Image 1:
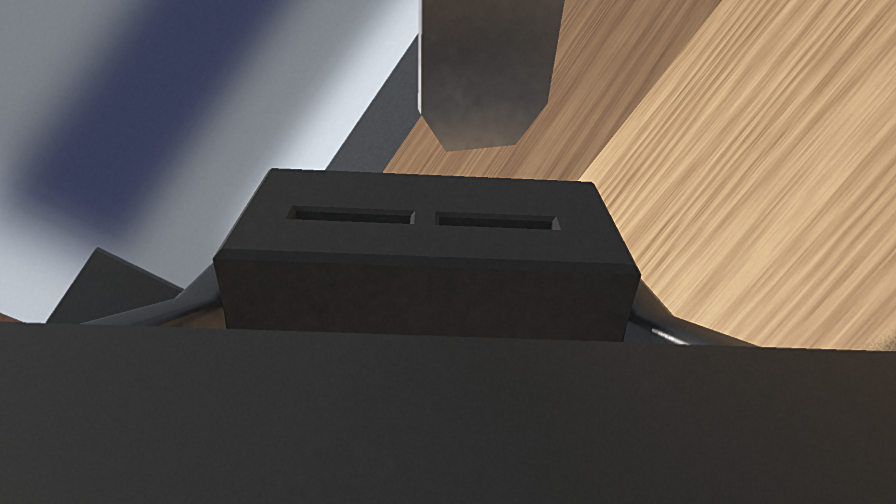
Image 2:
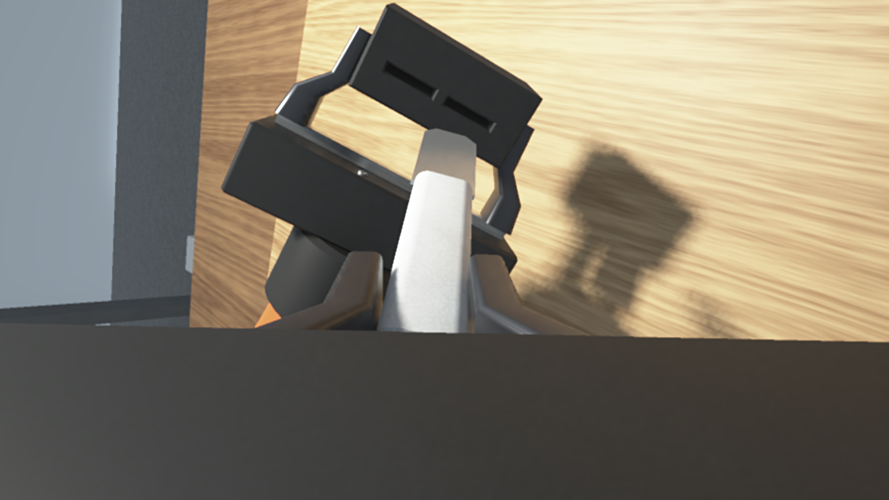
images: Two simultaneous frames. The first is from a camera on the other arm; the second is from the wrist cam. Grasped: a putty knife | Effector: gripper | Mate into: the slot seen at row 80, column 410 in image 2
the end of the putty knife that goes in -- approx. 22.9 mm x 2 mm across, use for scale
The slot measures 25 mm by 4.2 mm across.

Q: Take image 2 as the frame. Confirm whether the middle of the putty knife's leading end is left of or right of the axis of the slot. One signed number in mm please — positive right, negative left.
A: 18
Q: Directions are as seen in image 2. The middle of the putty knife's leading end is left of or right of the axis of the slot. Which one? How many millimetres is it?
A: 18 mm right
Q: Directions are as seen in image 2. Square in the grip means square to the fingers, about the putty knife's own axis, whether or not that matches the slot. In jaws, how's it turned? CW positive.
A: +12°
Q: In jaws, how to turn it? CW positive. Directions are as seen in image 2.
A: -12°
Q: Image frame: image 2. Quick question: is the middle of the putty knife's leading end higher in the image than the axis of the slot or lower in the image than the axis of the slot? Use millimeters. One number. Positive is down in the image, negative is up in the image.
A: 20
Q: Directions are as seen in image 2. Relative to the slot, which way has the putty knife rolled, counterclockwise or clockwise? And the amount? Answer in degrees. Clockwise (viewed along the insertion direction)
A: 15° counterclockwise
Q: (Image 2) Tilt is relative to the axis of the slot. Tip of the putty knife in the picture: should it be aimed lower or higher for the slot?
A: lower
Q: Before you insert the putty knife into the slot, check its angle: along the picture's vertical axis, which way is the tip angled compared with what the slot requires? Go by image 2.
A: Up
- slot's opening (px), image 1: (351, 214)
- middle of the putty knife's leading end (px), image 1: (480, 147)
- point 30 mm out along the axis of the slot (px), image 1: (344, 72)
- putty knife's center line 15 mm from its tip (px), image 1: (487, 66)
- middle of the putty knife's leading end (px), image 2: (450, 133)
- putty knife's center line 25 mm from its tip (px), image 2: (447, 154)
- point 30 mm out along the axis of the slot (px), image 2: (406, 91)
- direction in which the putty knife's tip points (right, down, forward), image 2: [0.06, -0.52, 0.85]
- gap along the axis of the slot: 20 mm
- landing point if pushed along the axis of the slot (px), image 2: (450, 123)
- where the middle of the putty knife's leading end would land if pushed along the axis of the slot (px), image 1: (472, 239)
